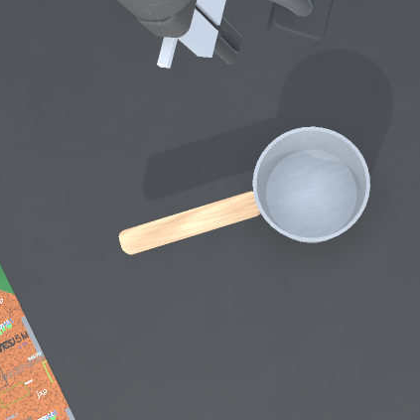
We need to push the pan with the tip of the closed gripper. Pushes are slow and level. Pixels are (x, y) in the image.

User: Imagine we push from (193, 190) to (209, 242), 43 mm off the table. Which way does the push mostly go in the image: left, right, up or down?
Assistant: down

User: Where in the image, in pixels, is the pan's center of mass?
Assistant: (299, 193)

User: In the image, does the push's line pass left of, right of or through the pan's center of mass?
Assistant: Left of it

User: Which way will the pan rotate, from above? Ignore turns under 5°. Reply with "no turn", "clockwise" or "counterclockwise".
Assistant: counterclockwise
